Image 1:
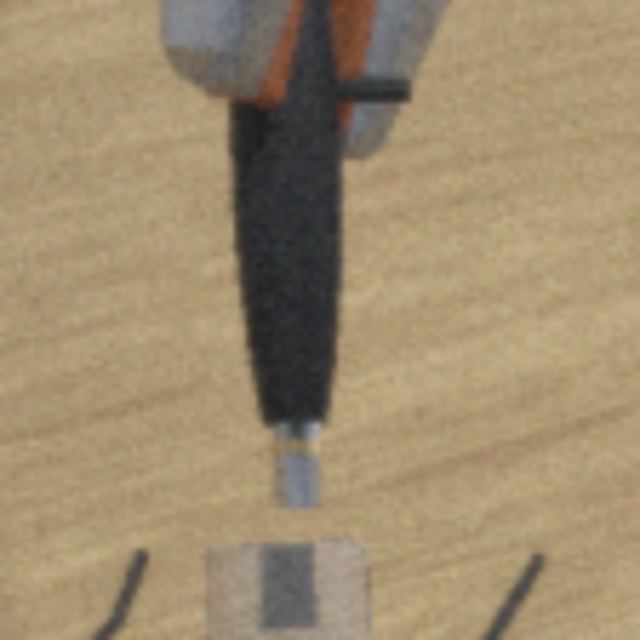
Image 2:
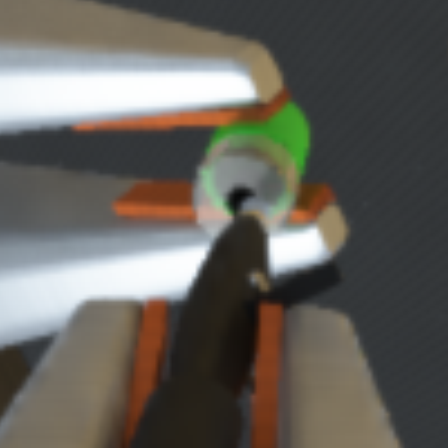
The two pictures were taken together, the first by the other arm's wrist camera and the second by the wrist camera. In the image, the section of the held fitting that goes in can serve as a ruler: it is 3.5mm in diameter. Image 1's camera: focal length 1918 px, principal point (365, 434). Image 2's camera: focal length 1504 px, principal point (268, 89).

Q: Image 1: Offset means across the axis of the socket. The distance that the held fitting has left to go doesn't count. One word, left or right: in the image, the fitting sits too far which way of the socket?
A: right

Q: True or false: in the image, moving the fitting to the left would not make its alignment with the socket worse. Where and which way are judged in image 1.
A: True

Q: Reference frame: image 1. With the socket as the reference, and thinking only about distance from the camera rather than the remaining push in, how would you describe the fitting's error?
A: Further from the camera than the target

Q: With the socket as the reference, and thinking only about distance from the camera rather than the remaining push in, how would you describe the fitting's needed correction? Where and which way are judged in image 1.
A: Closer to the camera
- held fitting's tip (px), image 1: (297, 509)
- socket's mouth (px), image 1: (286, 543)
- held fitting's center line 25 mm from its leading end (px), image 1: (286, 157)
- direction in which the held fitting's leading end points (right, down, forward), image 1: [0.04, 1.00, -0.07]
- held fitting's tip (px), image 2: (255, 212)
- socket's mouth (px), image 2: (242, 202)
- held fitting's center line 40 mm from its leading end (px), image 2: (201, 392)
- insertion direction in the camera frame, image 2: [0.11, -0.30, 0.95]
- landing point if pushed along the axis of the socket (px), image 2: (258, 204)
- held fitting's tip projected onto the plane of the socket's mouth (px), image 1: (298, 543)
